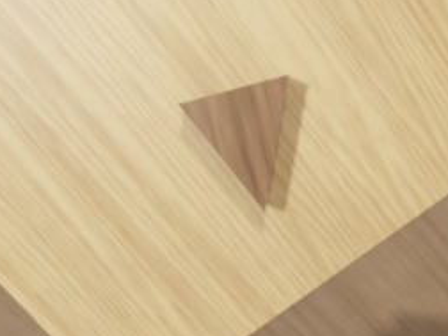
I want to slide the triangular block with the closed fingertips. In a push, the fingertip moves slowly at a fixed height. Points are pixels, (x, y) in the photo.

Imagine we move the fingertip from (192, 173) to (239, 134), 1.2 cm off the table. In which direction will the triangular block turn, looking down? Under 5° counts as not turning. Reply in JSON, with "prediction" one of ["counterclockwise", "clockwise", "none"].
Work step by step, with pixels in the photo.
In the photo, it goes mostly right.
The center of mass is at (244, 130).
The push's line passes through the center of mass.
Pushing right, through the center of mass, slides it with almost no turn.
Answer: {"prediction": "none"}
